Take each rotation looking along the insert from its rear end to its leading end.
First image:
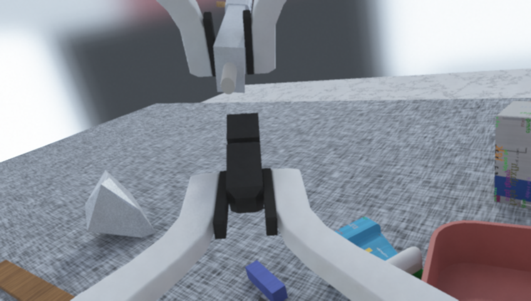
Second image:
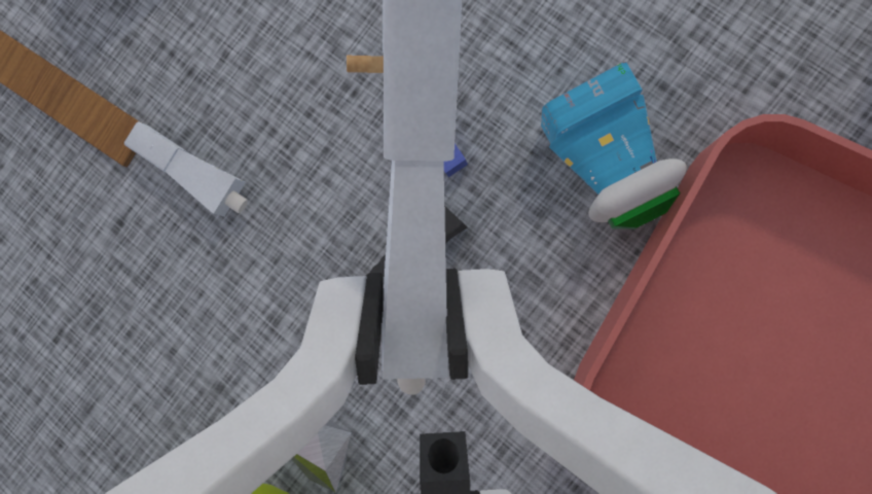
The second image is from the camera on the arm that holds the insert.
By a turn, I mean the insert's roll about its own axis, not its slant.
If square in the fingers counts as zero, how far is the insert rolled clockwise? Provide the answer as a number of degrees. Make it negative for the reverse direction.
-3

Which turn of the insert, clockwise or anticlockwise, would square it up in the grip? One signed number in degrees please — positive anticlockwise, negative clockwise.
-3
